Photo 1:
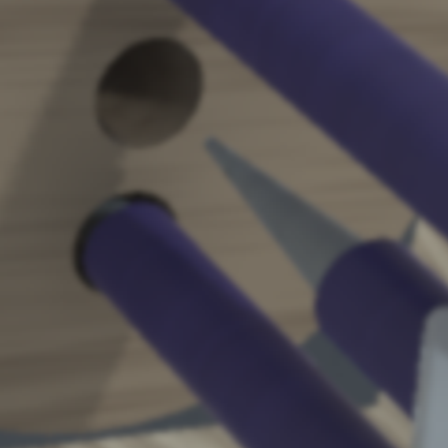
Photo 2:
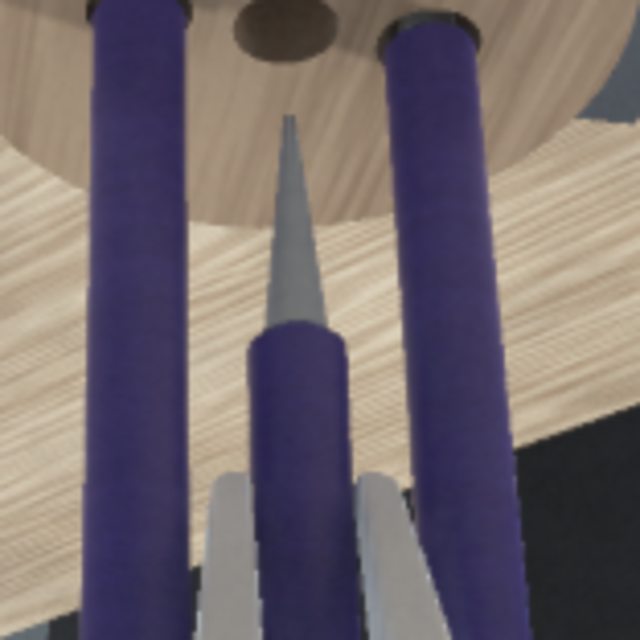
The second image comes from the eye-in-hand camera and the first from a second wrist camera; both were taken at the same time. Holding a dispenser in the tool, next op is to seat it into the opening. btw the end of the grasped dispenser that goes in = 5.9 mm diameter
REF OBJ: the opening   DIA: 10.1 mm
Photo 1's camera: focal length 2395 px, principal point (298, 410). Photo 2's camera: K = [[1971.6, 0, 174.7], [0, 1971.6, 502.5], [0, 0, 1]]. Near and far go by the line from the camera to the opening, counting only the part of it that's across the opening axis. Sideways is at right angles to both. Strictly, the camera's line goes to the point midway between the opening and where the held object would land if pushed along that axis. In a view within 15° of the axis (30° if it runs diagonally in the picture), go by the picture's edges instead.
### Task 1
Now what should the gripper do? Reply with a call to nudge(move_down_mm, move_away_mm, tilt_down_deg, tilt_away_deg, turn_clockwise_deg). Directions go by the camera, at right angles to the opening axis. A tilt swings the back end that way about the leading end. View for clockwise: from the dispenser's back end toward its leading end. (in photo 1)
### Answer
nudge(0.4, -0.3, 0, 0, 0)
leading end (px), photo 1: (210, 143)
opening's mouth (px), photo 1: (149, 93)
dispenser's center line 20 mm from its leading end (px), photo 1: (330, 257)
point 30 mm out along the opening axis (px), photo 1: (323, 258)
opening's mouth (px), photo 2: (285, 29)
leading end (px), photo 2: (289, 117)
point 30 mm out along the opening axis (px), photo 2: (295, 294)
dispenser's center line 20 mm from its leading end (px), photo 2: (295, 299)
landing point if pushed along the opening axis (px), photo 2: (285, 32)
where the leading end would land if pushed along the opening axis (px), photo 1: (155, 92)
